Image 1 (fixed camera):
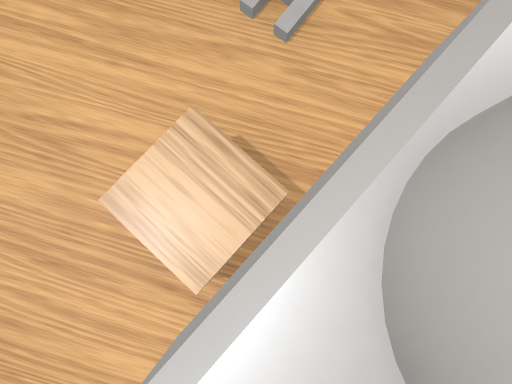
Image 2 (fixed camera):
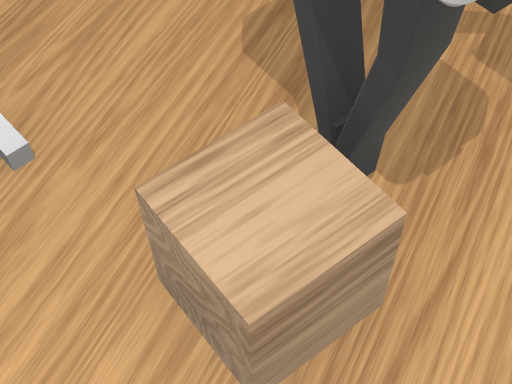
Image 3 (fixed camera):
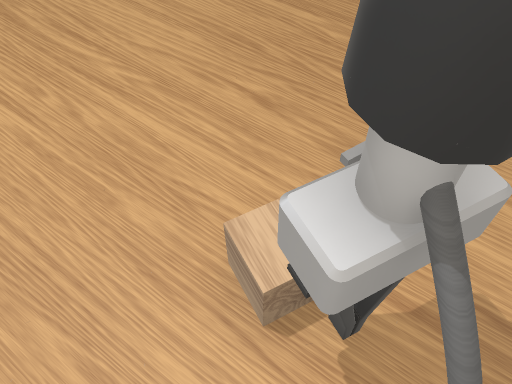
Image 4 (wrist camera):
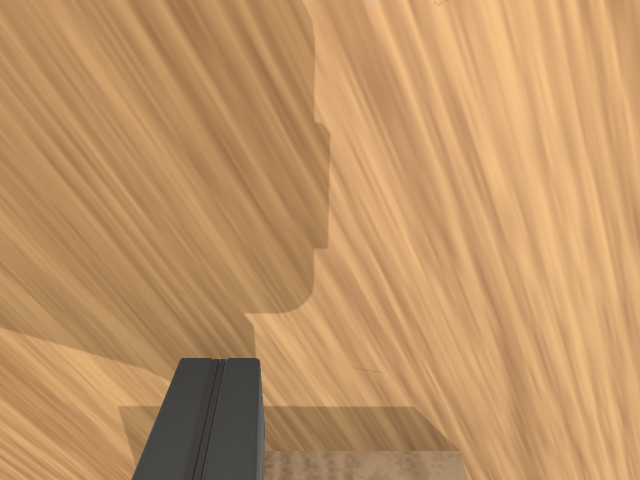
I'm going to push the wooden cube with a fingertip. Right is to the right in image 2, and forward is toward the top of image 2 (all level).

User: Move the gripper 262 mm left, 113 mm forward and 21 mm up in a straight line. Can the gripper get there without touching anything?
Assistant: Yes
